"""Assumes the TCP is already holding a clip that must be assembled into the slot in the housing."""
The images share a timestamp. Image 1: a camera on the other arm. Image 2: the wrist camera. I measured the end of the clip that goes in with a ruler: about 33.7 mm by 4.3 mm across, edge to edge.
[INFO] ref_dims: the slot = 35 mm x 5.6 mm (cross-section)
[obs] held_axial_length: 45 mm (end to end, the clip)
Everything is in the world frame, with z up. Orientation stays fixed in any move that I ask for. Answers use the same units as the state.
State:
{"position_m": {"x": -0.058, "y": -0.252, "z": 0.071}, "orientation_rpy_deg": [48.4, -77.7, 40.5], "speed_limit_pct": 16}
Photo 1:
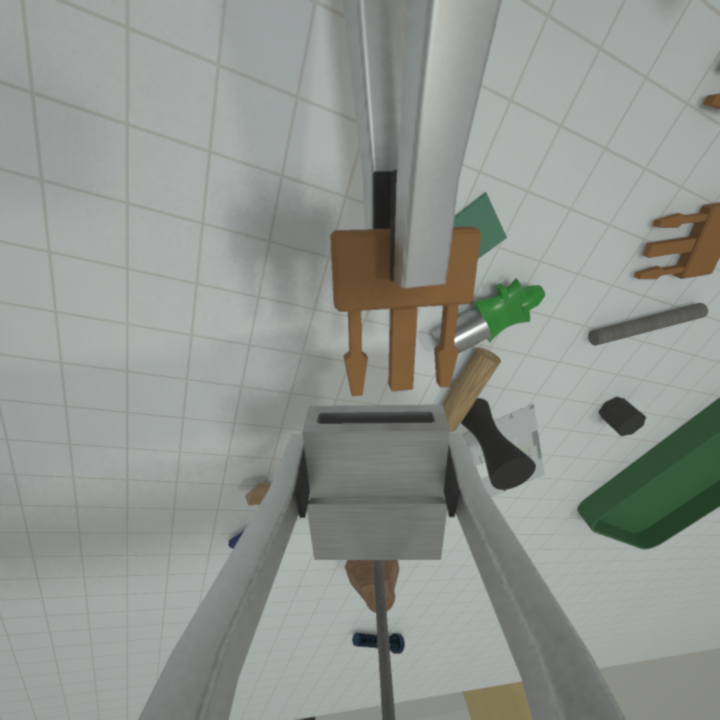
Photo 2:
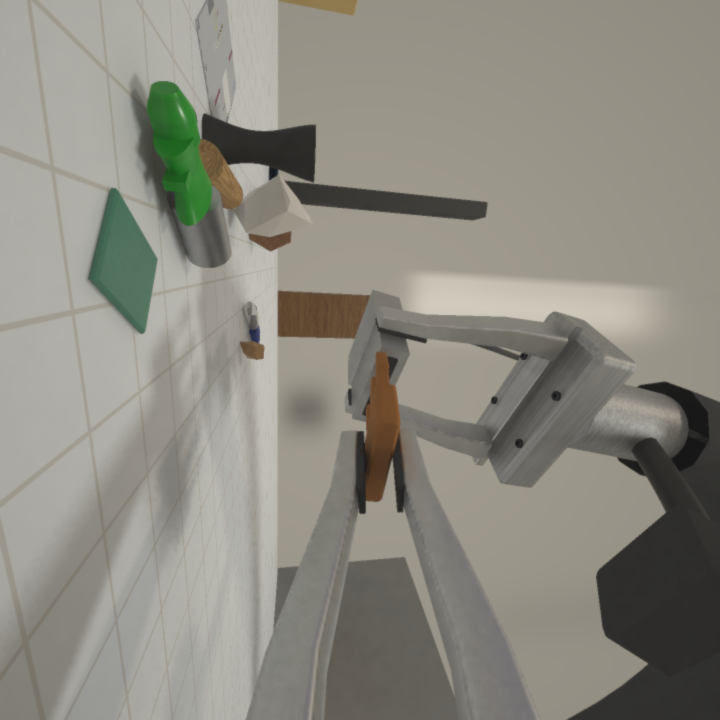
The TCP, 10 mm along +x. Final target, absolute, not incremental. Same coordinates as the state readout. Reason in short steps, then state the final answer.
Now at {"x": -0.058, "y": -0.252, "z": 0.071}
Move by {"x": 0.010, "y": 0.000, "z": 0.000}
x: -0.058 + 0.010 = -0.048
y: -0.252 + 0.000 = -0.252
z: 0.071 + 0.000 = 0.071
Final answer: {"x": -0.048, "y": -0.252, "z": 0.071}
